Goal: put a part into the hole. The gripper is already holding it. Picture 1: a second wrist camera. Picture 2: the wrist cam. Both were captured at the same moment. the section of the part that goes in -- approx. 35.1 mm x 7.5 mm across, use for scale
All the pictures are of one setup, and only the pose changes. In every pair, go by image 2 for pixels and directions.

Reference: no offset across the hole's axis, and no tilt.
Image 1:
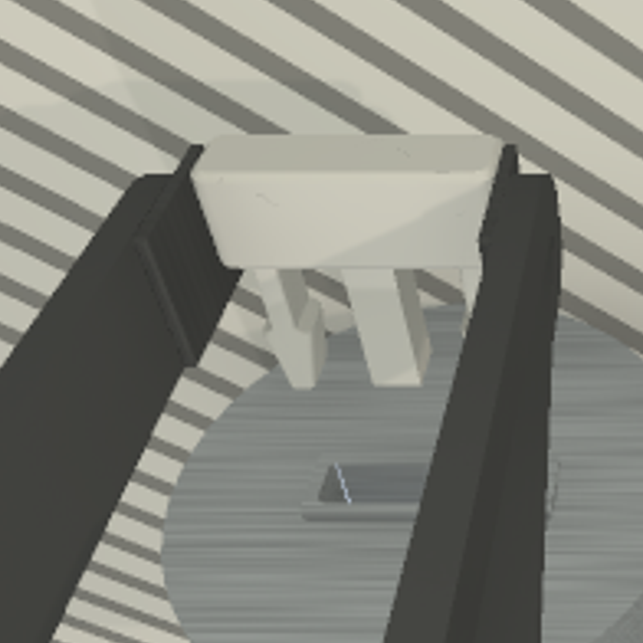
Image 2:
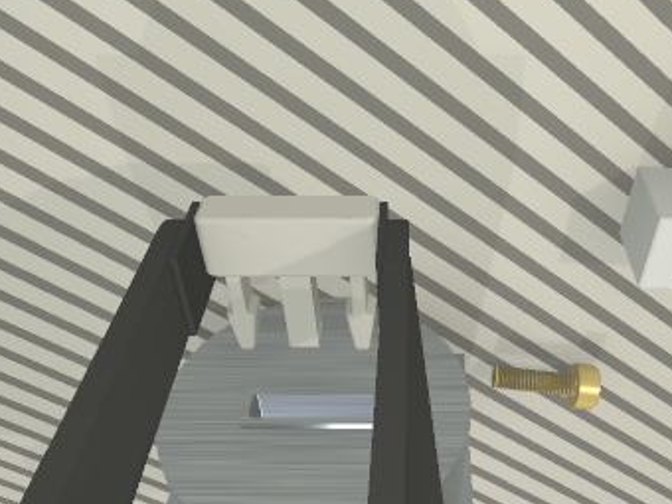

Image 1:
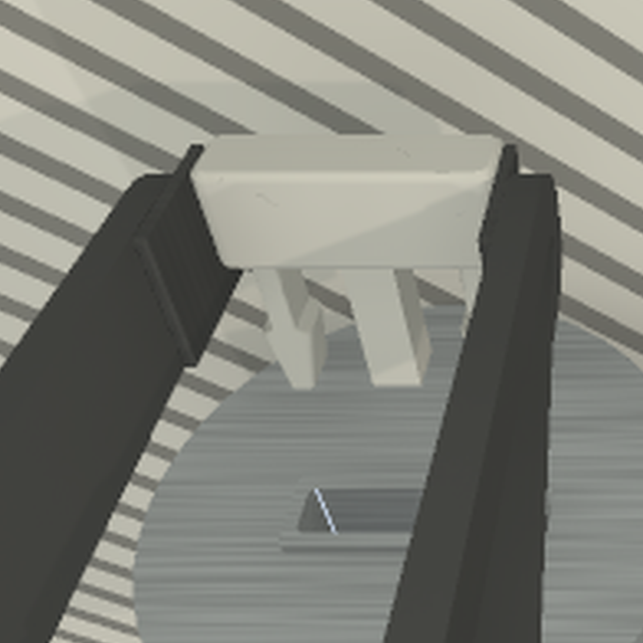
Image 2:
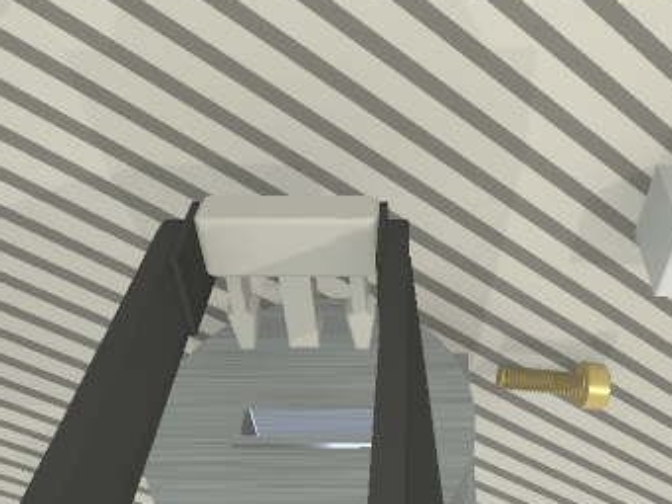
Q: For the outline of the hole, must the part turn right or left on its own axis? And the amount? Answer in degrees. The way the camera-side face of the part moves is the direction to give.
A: 0°
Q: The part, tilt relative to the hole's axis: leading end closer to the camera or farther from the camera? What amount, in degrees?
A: 4° closer

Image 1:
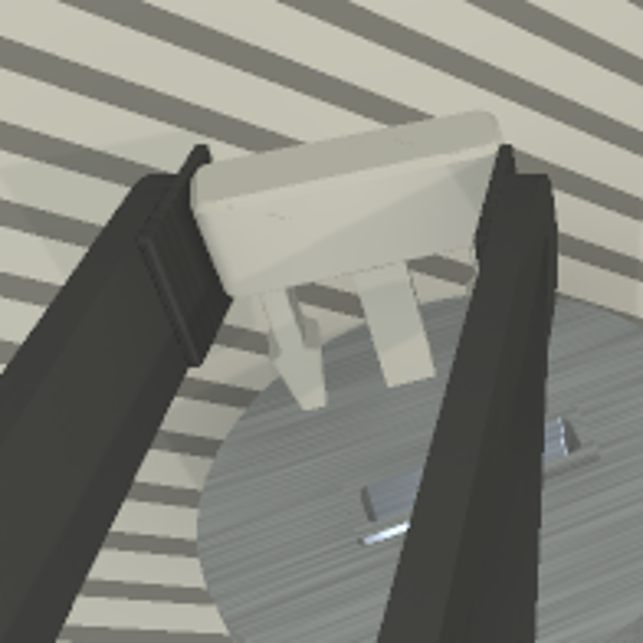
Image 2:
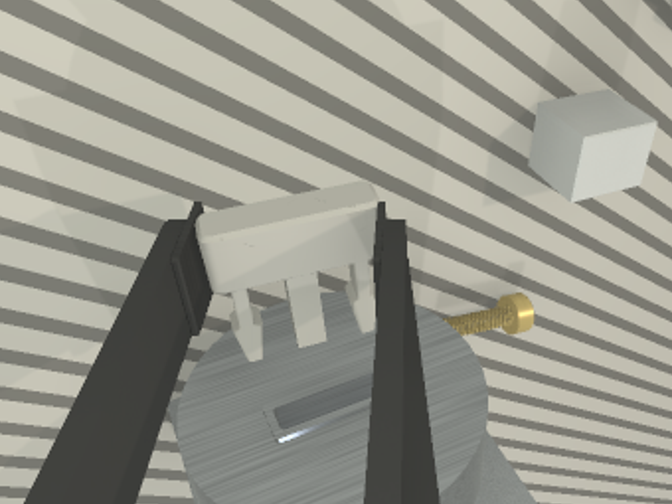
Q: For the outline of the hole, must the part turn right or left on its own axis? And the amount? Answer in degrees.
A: 7° right
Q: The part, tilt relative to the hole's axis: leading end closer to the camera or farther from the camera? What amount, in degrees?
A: 1° farther

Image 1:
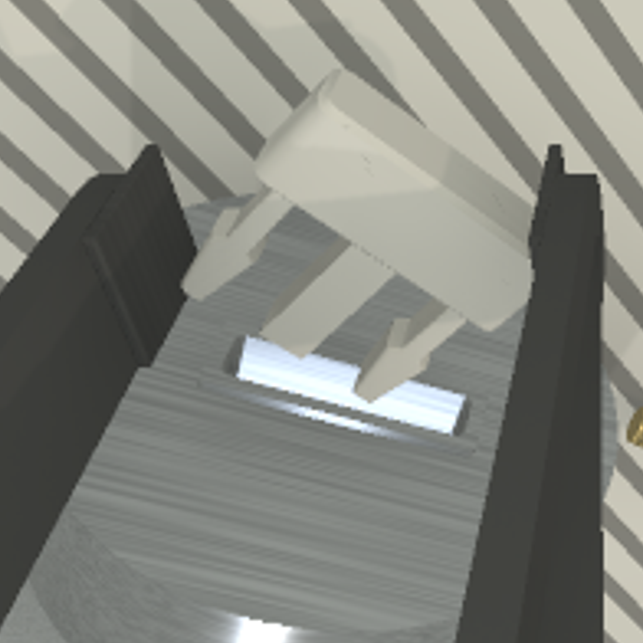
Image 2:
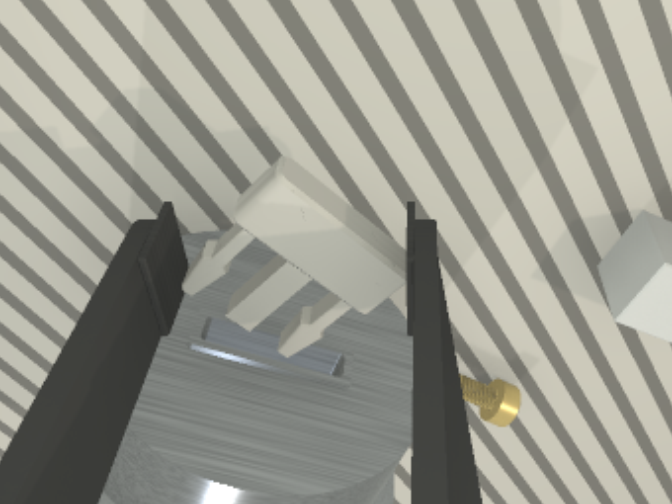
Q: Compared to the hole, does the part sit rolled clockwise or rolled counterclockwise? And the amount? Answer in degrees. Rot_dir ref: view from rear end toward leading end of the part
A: 0°
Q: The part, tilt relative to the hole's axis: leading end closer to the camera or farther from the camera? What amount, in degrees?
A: 3° closer
